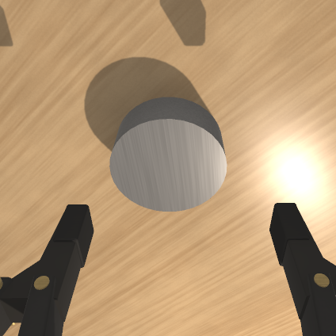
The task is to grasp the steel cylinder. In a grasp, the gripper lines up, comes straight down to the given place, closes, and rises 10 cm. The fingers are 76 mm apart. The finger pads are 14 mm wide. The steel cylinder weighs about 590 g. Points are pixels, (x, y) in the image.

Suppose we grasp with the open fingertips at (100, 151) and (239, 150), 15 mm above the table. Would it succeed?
Yes
